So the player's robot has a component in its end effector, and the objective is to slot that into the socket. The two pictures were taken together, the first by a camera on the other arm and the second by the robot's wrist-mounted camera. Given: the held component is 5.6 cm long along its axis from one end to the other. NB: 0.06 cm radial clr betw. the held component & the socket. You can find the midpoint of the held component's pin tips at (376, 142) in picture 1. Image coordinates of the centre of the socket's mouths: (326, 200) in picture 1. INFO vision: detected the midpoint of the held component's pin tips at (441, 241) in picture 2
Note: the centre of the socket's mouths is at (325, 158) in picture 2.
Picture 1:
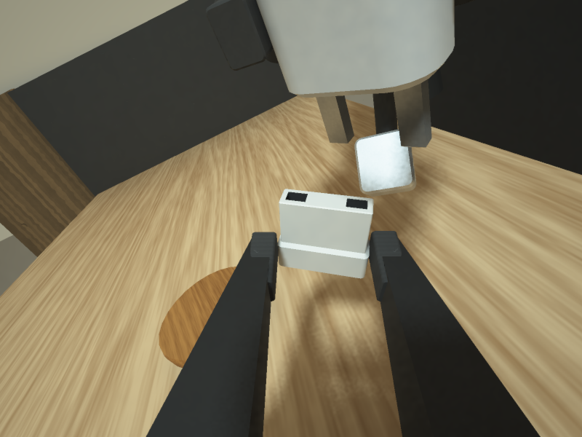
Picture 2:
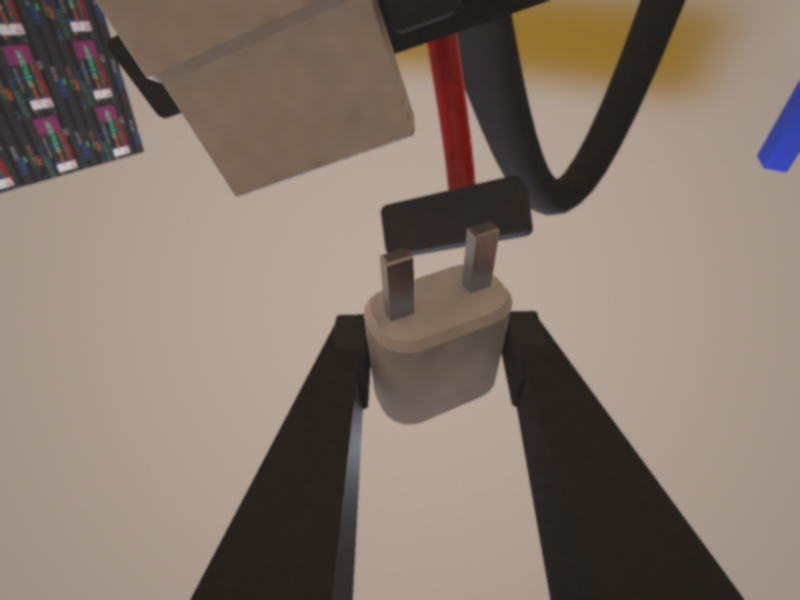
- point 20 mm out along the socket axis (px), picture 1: (329, 150)
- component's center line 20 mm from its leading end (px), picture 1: (362, 69)
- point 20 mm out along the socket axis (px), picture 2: (368, 249)
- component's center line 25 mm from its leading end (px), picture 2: (437, 316)
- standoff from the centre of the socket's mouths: 28.1 mm
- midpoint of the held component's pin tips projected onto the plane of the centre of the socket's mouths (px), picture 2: (398, 117)
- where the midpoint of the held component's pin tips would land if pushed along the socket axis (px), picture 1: (363, 219)

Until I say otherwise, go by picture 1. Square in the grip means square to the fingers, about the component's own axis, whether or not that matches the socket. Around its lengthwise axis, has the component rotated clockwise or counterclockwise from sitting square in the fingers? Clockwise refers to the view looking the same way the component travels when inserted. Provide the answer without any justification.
clockwise

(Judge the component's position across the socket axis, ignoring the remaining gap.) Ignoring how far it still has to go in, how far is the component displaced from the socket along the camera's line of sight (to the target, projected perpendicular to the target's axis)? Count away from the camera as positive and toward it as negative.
-8.9 mm

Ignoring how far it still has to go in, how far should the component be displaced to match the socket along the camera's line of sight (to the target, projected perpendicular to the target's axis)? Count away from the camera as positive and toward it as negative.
+8.9 mm

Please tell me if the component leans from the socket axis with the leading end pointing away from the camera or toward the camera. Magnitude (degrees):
6° away

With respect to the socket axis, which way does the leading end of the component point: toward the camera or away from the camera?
away

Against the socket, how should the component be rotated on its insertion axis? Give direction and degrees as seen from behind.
Anticlockwise 24°

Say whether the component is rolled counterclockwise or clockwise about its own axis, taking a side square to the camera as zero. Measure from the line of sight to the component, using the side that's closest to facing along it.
clockwise

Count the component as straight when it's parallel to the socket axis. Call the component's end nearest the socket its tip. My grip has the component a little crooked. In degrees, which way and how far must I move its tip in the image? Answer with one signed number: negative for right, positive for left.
18°

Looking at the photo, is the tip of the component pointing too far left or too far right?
It's pointing too far right.
